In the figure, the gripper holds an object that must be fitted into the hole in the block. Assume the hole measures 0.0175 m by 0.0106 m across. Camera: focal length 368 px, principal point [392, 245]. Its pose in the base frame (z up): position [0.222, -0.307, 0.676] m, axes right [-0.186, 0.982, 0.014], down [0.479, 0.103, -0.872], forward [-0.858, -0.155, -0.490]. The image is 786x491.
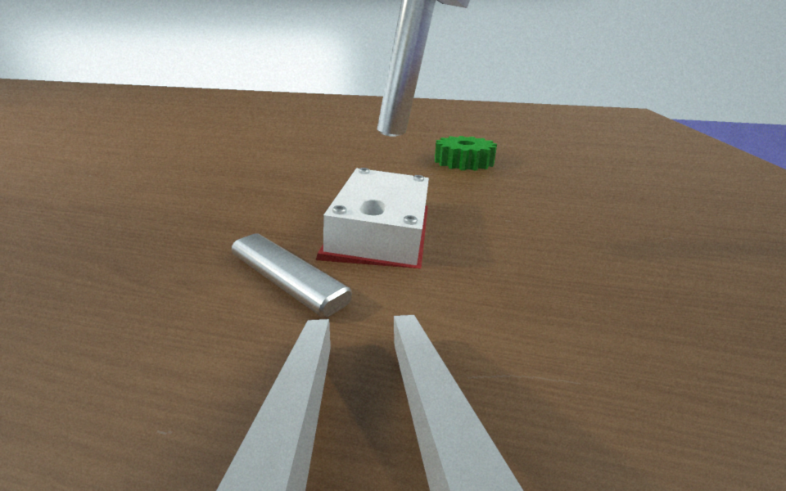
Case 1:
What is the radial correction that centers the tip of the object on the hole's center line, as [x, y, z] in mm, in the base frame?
[-2.5, -5.7, 0.5]

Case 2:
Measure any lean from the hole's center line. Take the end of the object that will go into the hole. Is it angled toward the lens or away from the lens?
Toward the lens

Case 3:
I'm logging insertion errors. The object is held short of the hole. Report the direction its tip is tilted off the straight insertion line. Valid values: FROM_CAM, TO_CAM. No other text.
TO_CAM

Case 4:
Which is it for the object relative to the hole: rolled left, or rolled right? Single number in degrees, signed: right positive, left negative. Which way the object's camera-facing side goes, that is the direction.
-21

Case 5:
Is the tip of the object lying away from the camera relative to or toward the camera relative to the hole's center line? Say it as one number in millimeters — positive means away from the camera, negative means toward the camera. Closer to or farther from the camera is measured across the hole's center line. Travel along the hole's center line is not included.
-4

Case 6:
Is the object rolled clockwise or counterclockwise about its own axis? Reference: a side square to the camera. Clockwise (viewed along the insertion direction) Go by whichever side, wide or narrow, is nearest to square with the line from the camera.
clockwise

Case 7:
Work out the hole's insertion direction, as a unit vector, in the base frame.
[0.00, -0.08, -1.00]

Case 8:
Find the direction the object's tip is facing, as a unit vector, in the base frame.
[0.07, -0.19, -0.98]

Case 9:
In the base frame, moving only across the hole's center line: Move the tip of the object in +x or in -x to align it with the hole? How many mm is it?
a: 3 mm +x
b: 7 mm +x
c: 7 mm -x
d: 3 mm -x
d

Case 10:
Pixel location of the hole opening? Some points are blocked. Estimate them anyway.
[373, 207]

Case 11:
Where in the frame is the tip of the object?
[391, 133]

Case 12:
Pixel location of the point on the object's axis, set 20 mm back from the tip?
[402, 80]

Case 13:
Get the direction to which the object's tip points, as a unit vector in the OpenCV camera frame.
[-0.21, 0.87, 0.45]

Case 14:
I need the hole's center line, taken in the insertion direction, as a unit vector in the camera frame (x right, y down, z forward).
[-0.10, 0.86, 0.50]

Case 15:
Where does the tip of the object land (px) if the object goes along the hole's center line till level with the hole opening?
[384, 211]
